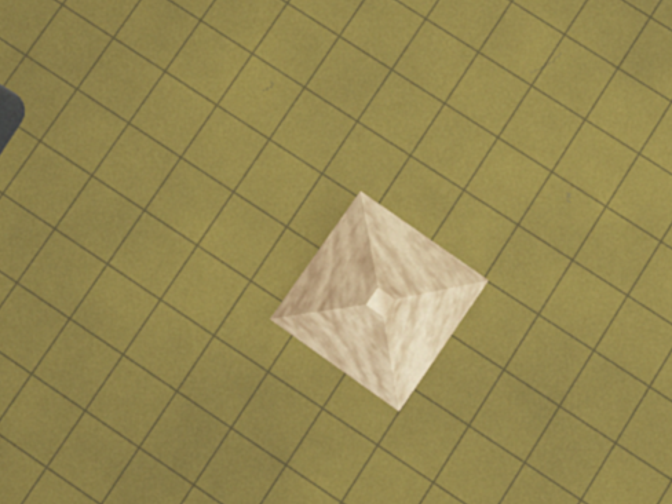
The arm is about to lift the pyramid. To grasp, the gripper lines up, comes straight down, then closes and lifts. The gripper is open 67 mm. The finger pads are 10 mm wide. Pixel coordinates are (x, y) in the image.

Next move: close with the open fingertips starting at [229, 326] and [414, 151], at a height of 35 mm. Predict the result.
The fingers miss it, and close on air.
